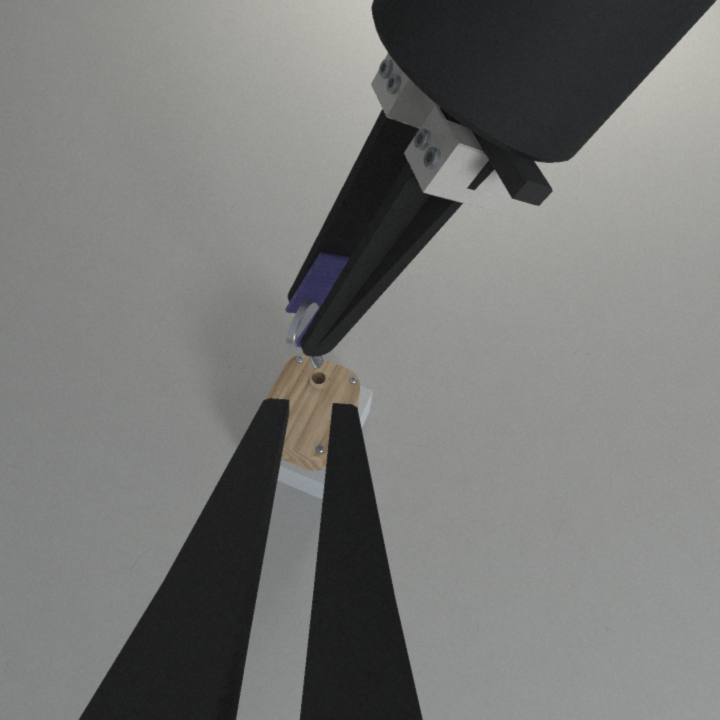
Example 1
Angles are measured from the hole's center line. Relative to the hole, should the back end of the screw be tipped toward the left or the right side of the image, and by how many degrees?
Toward the right side, 11 degrees
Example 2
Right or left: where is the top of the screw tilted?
left
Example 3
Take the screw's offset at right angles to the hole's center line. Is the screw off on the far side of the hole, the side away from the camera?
Yes
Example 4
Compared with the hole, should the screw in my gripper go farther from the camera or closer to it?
It should go closer to the camera.
